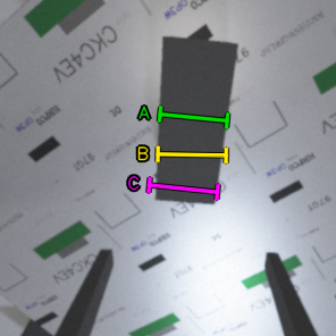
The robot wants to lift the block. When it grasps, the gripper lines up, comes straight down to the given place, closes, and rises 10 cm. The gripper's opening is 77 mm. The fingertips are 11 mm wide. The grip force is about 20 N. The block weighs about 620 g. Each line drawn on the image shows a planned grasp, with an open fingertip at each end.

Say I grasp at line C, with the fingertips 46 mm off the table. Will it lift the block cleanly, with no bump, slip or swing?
No
